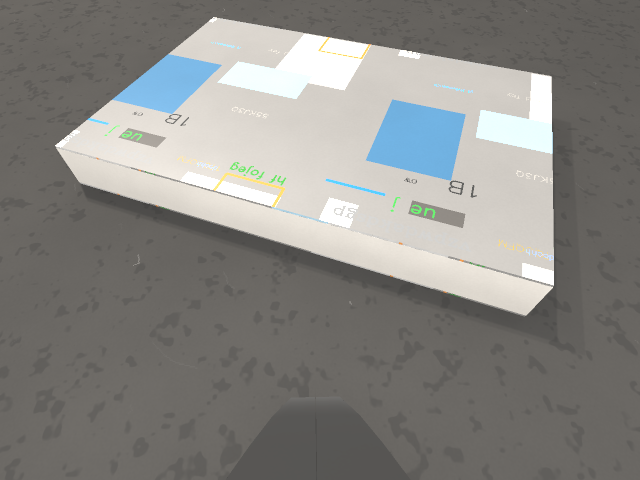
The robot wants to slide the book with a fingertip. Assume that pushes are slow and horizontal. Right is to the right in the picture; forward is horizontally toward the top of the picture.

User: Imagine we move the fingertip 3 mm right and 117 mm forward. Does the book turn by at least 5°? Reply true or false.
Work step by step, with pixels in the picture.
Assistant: The push goes from (315, 403) to (323, 144).
In the picture, it goes mostly up.
The center of mass is at (327, 127). Projected to the push's height, it's at (327, 137).
The push's line passes through the center of mass.
Pushing up, through the center of mass, slides it with almost no turn.
Answer: false
